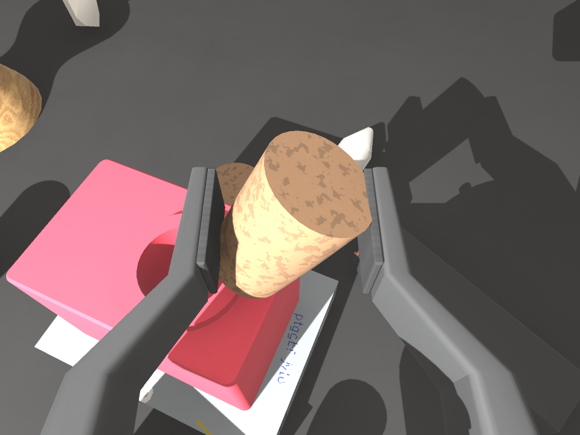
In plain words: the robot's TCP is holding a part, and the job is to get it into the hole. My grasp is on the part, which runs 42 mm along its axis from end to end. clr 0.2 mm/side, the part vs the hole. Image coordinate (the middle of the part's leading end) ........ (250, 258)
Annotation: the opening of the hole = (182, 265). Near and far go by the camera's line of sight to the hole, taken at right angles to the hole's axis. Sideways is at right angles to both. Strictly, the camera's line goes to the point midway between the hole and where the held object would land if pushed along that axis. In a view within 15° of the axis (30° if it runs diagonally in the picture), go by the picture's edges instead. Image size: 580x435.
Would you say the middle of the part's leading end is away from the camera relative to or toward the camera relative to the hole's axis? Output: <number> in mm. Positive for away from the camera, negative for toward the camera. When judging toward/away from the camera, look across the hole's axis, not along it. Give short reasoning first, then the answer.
Leading end at (250, 258), hole at (182, 265)
Gap along the axis ≈ 7.3 mm
Pushed straight in, it lands at (252, 268)
Its miss has a component of 26.5 px toward the camera
Scale that way ≈ 2.8 px/mm
Offset = 26.5 / 2.8 = 9.5 mm
=> -9.5

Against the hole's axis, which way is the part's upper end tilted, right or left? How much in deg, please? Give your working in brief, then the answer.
Leading end at (250, 258)
30 mm back along its center line: (298, 207)
If it were straight, that would be at (240, 206)
The difference has a component of 54.5 px right
At about 3.94 px/mm, that's 54.5 / 3.94 = 13.8 mm
Its upper end leans asin(13.8 / 30) = 27° that way, so its leading end points left
=> Right, 27°
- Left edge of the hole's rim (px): (137, 282)
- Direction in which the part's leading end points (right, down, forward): [-0.47, 0.51, 0.72]
